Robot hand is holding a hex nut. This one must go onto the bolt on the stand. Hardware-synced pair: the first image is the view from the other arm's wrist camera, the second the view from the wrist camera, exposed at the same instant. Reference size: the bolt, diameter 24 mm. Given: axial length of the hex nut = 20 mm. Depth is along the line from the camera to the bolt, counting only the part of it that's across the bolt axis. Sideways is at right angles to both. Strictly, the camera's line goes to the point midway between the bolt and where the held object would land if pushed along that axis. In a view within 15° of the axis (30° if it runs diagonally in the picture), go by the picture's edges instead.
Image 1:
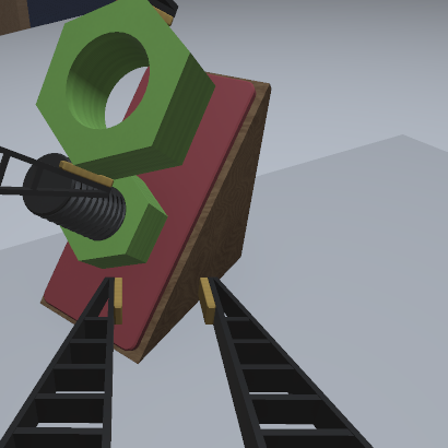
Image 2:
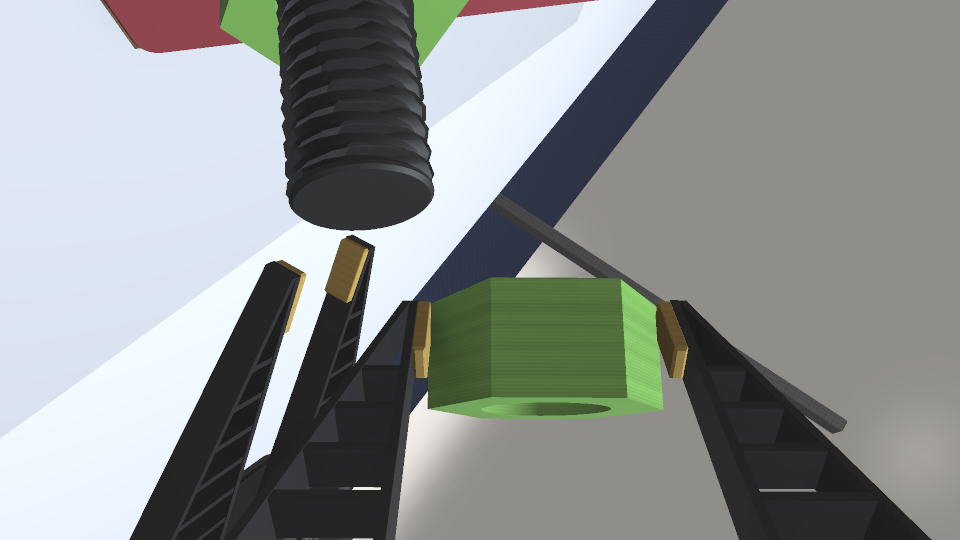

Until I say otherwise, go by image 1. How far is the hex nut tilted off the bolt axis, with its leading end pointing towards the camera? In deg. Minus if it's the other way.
-5
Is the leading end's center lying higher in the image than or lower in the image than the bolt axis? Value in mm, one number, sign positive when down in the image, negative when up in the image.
-36.4
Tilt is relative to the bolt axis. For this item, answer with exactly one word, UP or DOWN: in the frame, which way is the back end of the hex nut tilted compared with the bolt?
DOWN
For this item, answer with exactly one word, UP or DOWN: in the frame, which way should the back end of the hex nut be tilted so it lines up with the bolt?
UP
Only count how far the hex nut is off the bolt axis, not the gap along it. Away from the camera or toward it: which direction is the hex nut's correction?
Away from the camera.
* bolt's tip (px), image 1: x=46, y=183
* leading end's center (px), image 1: x=140, y=108
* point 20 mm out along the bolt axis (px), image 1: x=7, y=161
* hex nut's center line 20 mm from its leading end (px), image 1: x=106, y=81
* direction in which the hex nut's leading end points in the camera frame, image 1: [0.49, 0.04, 0.87]
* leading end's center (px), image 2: x=542, y=304
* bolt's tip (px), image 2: x=362, y=202
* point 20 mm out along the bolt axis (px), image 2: x=373, y=322
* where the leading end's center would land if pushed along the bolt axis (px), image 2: x=533, y=251
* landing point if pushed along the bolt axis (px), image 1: x=156, y=125
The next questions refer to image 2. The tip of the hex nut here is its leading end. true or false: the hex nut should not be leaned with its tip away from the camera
false
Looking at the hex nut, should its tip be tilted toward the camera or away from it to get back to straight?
away
